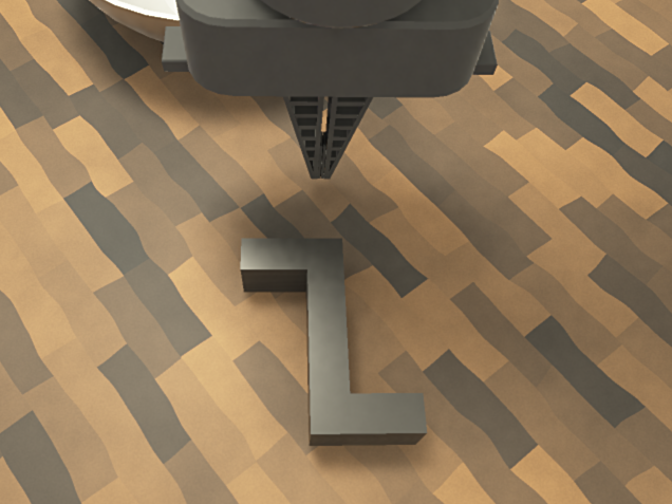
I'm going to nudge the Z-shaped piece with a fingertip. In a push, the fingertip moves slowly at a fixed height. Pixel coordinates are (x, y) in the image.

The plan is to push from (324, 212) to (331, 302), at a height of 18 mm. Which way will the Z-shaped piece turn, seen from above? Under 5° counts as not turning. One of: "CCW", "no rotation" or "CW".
no rotation
